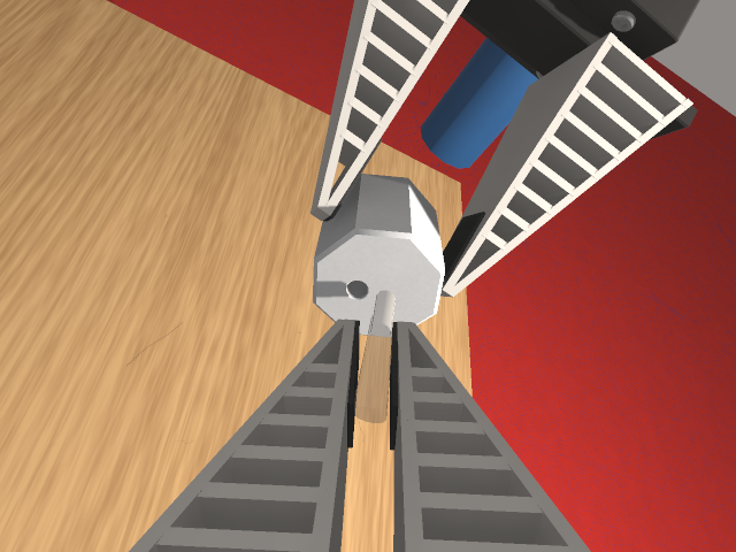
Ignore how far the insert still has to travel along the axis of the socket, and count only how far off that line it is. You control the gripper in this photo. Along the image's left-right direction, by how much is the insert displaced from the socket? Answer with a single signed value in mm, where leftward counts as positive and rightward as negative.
-6.2 mm
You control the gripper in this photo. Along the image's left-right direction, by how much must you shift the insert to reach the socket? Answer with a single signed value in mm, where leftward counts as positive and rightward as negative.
+6.2 mm
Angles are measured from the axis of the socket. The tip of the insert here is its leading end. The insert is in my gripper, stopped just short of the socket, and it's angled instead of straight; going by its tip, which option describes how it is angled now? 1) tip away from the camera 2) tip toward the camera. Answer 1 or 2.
2
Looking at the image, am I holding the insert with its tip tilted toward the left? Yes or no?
No
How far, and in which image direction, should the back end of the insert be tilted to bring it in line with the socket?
5° to the right
